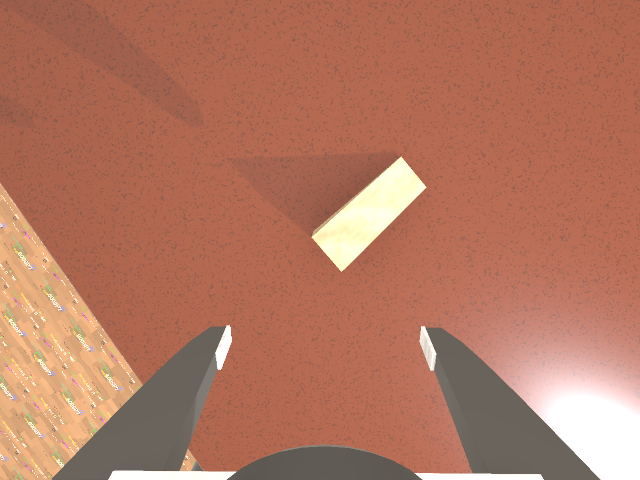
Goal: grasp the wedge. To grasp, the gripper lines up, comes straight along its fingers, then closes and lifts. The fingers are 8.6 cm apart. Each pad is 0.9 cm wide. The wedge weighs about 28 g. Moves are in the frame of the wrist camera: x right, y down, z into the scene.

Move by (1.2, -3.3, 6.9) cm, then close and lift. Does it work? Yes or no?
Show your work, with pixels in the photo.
Open fingertips: (275, 254) and (410, 254)
Their height above the table: 2.3 cm
Way in: clear.
The fingers overlap it by 2.0 cm from their tips.
They meet a corner or a slope.
That's too steep for friction to hold.
Answer: No
